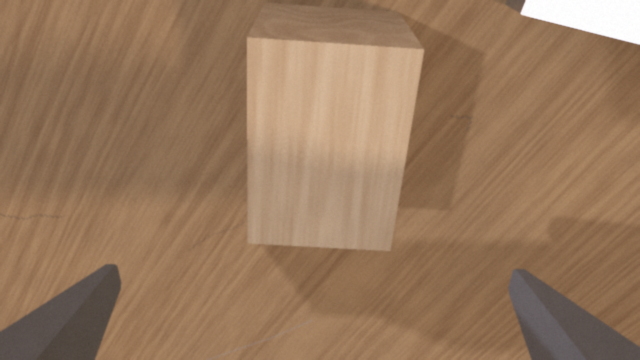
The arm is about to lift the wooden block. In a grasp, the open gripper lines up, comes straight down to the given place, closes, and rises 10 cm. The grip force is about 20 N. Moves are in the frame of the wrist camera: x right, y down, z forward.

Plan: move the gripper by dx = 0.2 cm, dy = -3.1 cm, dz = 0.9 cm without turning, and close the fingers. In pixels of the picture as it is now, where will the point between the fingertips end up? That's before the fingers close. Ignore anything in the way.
(322, 148)

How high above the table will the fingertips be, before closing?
2.0 cm

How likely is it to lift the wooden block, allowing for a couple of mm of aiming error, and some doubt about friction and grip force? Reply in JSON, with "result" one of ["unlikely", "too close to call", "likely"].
{"result": "likely"}

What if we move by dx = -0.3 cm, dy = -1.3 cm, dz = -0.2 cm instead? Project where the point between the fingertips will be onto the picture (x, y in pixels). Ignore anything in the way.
(301, 221)

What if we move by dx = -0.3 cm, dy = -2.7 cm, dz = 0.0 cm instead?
(301, 163)
